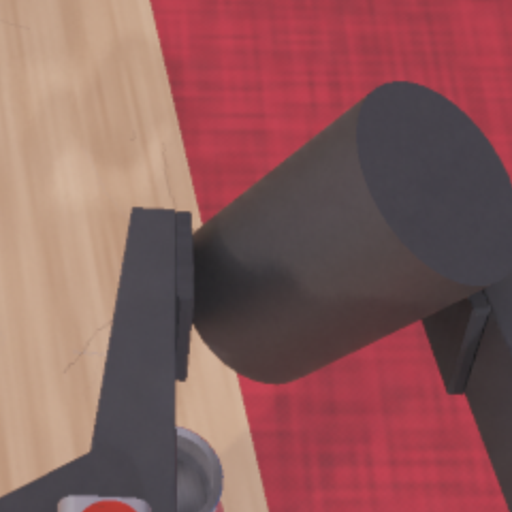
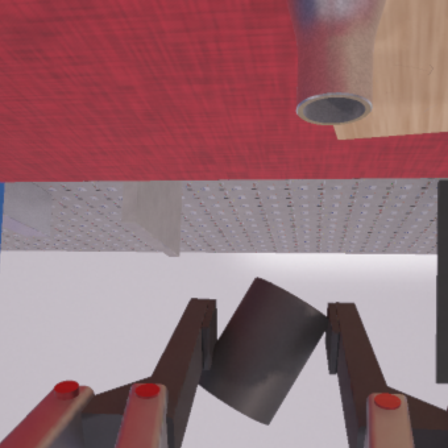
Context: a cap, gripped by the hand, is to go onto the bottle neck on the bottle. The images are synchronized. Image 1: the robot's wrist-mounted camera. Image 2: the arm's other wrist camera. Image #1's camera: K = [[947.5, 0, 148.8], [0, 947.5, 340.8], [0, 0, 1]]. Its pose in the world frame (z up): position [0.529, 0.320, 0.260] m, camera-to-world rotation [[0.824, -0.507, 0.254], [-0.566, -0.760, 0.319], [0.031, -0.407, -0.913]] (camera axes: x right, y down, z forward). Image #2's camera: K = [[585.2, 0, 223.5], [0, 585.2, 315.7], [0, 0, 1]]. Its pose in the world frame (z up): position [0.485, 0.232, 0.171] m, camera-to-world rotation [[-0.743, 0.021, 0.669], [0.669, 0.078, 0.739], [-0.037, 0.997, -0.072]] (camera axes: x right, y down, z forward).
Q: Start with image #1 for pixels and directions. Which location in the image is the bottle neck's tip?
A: (167, 477)

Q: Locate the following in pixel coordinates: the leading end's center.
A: (255, 298)

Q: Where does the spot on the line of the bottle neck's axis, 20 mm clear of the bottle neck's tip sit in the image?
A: (174, 438)

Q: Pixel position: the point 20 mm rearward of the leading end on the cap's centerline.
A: (367, 228)

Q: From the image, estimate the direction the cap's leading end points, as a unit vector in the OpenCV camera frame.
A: [-0.51, 0.34, 0.79]

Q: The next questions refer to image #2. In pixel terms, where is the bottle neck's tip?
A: (333, 111)

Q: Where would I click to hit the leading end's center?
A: (293, 299)

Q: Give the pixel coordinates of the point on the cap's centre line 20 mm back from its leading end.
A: (253, 365)

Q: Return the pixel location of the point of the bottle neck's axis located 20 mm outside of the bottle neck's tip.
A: (331, 191)

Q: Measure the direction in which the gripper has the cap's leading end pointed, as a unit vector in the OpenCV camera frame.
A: [0.52, -0.86, 0.00]

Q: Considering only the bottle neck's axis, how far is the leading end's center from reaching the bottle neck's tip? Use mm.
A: 45 mm

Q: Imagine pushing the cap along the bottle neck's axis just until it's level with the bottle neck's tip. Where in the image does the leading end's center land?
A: (298, 127)

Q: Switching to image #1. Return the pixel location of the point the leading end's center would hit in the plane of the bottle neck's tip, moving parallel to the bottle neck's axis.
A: (219, 420)

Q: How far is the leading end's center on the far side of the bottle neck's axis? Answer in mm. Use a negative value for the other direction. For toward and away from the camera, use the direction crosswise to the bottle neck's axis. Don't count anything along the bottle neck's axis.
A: 12

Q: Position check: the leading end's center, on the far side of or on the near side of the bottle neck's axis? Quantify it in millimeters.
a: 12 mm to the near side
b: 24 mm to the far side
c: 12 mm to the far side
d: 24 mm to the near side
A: c

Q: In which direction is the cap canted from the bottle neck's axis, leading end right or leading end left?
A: left

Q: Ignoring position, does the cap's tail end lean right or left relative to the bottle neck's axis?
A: right
